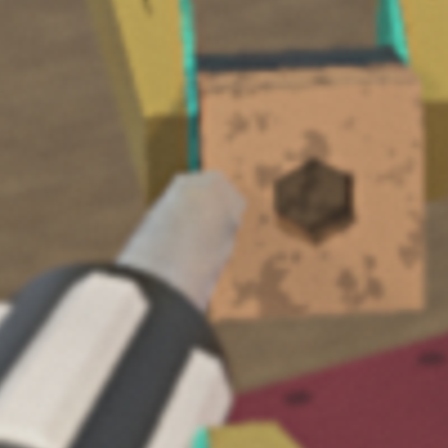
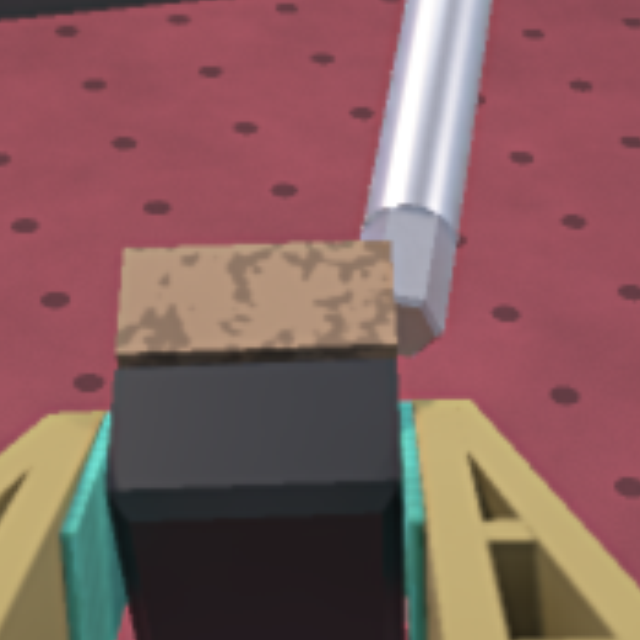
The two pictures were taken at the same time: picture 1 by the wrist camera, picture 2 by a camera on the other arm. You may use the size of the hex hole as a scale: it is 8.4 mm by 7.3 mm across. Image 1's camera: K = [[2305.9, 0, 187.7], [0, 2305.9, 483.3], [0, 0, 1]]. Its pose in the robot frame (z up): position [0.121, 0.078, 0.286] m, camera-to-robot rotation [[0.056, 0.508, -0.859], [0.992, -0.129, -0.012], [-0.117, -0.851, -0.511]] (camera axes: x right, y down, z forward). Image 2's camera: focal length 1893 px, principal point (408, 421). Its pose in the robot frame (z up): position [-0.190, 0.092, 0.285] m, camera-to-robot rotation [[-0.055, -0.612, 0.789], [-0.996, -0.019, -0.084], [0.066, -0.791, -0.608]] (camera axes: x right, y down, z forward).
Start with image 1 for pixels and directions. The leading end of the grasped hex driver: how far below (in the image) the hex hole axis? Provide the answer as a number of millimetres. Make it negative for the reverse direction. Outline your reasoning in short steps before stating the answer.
Tip at (205, 208), hex hole at (314, 202)
Gap along the axis ≈ 0.7 mm
Pushed straight in, it lands at (204, 206)
Its miss has a component of 3.1 px down in the image
Scale that way ≈ 10.94 px/mm
Offset = 3.1 / 10.94 = 0.3 mm
Answer: 0.3
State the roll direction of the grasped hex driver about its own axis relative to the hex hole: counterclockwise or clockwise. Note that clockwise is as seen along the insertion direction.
clockwise
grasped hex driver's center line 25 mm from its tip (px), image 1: (166, 275)
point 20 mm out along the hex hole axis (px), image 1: (334, 254)
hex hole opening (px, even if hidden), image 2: (266, 341)
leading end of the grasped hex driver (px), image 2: (393, 329)
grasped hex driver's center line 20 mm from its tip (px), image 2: (423, 156)
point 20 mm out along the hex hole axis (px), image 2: (268, 167)
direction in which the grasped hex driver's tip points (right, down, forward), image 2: [-0.12, 0.76, -0.64]
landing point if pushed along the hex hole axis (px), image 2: (394, 335)
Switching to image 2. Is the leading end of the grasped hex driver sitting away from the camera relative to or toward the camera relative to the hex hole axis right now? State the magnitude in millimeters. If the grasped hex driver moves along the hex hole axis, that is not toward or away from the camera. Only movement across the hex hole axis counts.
0.4 mm toward
